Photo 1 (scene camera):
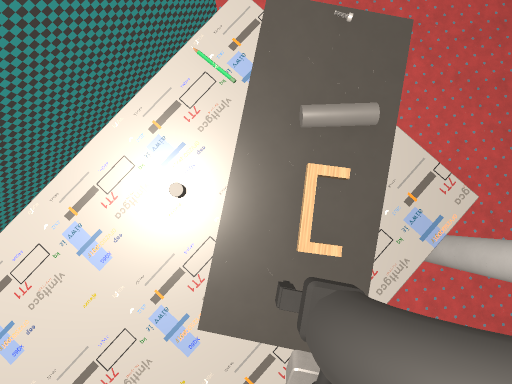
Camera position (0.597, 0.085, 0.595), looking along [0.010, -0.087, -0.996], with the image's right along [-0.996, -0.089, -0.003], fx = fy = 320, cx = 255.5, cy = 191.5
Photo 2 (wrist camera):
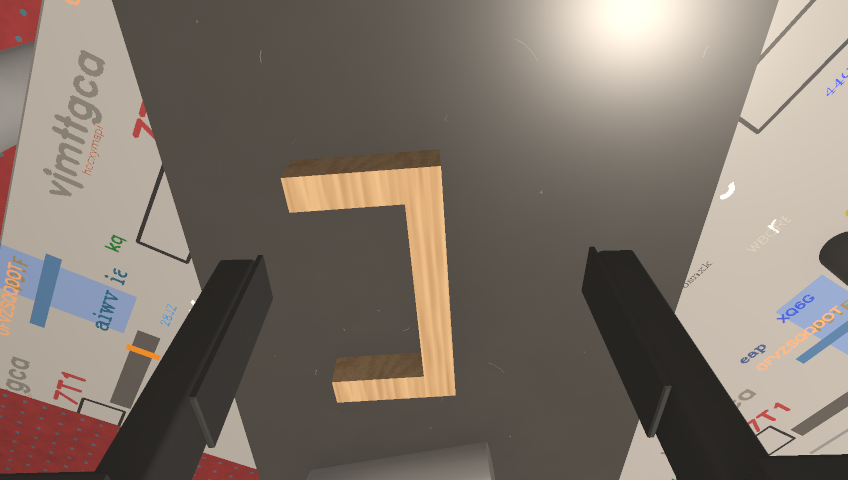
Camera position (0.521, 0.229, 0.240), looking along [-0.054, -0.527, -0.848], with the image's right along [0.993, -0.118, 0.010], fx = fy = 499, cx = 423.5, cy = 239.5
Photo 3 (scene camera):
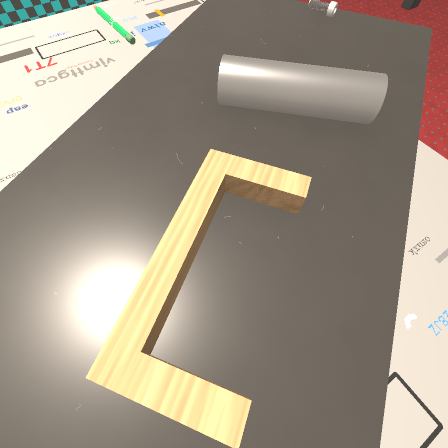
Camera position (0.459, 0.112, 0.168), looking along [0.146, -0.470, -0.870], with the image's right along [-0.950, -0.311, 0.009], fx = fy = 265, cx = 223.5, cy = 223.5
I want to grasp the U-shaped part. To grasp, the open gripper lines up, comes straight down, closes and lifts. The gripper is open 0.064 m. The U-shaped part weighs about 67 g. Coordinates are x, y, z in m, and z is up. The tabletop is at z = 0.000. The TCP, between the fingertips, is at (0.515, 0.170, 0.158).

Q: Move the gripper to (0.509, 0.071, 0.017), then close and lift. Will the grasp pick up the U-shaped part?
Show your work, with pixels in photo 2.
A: Open fingertips: (373, 271) and (490, 268)
Their height above the table: 0.017 m
Way in: clear.
The fingers overlap it by 0.004 m from their tips.
Width at the pads: 0.018 m
Once gripped, the pads press on it head-on.
Weight: about 67 g
Center of mass: (404, 289), 0.023 m horizontally from the middle of where it's gripped
The pads can hold that.
Answer: Yes.
